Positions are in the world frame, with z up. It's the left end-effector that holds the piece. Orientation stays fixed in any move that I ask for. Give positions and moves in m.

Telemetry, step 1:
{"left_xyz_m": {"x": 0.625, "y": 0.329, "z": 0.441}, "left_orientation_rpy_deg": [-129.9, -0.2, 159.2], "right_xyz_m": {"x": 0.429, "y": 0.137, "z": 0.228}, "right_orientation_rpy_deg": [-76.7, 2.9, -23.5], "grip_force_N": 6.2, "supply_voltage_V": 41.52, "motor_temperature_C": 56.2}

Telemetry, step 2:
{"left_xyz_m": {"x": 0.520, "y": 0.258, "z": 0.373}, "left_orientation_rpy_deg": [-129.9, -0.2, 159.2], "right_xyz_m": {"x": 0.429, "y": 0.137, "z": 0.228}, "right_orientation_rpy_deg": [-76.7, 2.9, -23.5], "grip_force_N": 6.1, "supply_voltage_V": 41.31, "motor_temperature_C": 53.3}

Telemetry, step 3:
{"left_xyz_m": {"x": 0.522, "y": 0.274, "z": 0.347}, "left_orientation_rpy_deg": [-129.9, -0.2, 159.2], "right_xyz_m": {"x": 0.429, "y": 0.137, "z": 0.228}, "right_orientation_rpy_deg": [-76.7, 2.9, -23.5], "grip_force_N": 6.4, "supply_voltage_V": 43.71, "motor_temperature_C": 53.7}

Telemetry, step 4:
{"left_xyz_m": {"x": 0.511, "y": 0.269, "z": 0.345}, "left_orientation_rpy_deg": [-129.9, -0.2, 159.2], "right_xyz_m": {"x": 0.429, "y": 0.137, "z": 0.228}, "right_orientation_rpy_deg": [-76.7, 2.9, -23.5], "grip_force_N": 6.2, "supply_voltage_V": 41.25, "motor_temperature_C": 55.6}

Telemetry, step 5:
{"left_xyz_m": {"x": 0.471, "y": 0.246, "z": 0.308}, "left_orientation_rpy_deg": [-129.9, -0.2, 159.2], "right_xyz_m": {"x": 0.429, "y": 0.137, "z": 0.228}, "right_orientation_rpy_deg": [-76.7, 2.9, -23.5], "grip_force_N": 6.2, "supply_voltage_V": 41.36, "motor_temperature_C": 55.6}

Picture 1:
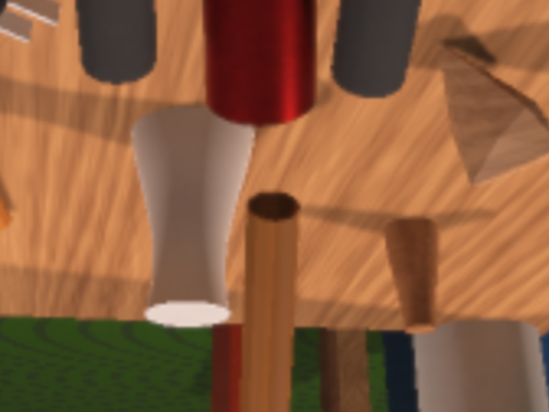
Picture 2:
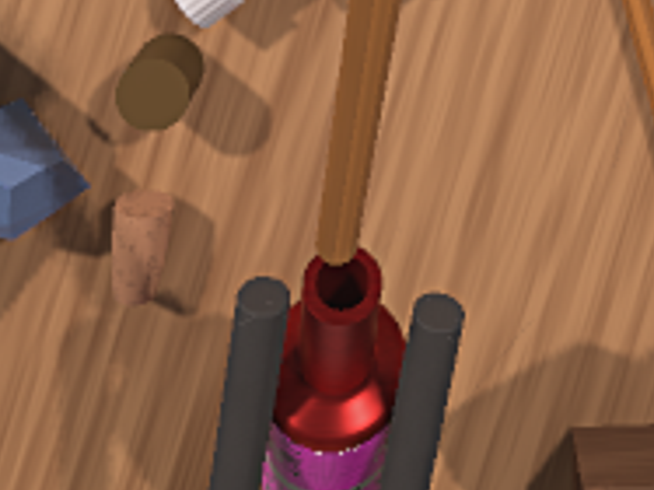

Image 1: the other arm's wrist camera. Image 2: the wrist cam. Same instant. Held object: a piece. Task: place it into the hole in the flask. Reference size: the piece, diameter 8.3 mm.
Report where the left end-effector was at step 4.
{"x": 0.511, "y": 0.269, "z": 0.345}

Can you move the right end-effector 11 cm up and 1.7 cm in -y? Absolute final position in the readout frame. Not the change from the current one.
{"x": 0.429, "y": 0.120, "z": 0.338}
